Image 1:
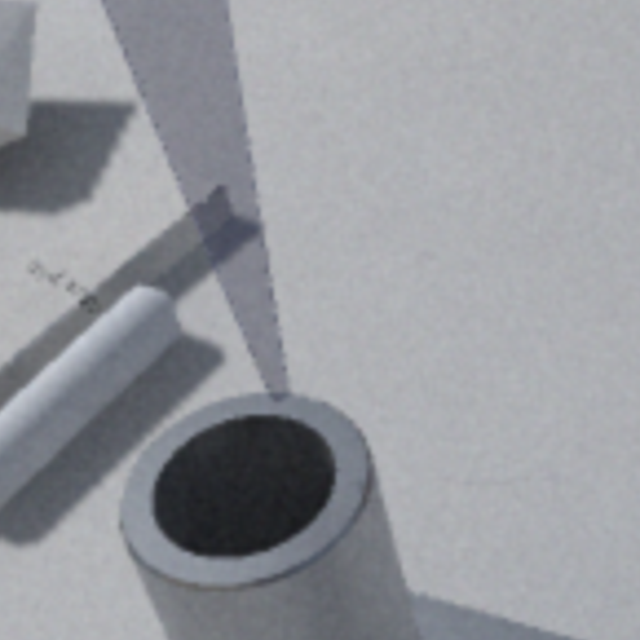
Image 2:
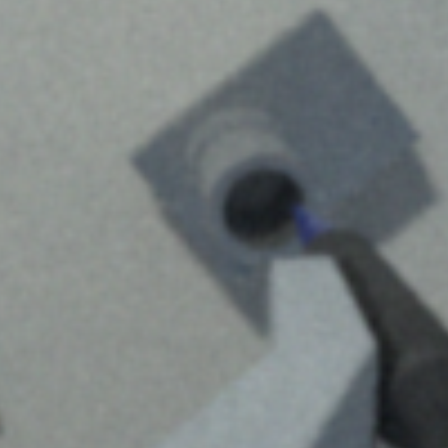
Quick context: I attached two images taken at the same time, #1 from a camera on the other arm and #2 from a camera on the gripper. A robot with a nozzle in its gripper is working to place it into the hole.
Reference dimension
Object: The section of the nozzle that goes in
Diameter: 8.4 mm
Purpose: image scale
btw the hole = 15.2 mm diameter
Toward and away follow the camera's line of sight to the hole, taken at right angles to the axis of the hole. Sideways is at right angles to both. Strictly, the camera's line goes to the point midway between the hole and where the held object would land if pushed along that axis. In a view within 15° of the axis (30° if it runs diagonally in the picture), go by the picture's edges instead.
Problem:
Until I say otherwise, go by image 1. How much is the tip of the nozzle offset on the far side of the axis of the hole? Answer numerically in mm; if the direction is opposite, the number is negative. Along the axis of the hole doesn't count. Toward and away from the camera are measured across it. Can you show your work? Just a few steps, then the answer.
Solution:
Tip at (279, 393), hole at (243, 484)
Gap along the axis ≈ 6.3 mm
Pushed straight in, it lands at (296, 448)
Its miss has a component of 17.4 px away from the camera
Scale that way ≈ 8.94 px/mm
Offset = 17.4 / 8.94 = 1.9 mm
Answer: 1.9
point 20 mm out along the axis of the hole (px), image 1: (180, 300)
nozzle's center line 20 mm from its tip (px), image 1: (221, 196)
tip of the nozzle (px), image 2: (298, 210)
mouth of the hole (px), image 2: (265, 210)
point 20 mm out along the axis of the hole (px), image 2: (276, 233)
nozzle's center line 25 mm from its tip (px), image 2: (319, 240)
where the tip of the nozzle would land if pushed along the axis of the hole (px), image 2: (294, 203)
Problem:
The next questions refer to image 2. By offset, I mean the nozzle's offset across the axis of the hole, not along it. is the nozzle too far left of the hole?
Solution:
no
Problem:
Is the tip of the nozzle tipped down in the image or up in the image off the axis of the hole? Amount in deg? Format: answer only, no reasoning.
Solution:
0°
